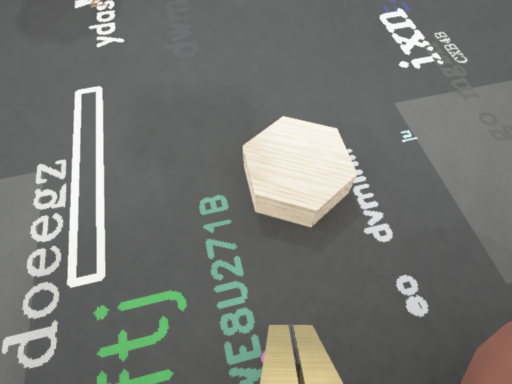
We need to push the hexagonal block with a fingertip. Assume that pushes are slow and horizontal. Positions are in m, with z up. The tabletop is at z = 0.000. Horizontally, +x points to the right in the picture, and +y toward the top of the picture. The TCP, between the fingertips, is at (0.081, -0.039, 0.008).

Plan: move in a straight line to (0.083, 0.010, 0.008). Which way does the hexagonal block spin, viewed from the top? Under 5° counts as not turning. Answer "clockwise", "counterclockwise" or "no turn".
no turn
